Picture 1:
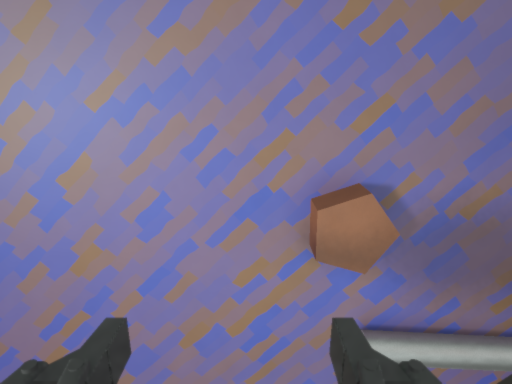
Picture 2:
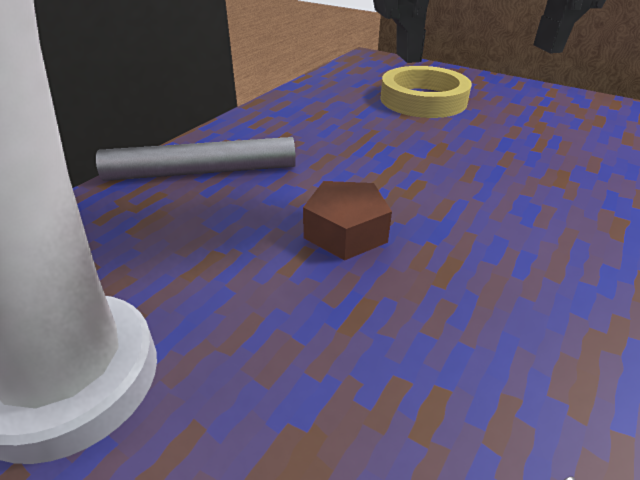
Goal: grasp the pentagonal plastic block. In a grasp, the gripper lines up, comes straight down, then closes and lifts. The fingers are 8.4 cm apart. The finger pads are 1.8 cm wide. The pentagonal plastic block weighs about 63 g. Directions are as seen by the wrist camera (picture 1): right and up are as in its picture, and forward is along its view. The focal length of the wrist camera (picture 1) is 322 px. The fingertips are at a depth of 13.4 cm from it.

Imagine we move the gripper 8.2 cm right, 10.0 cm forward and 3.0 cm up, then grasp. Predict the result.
It's held firmly, and lifts cleanly.

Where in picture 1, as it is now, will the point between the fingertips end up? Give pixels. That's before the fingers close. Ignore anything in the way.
(354, 233)

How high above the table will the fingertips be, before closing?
2.1 cm
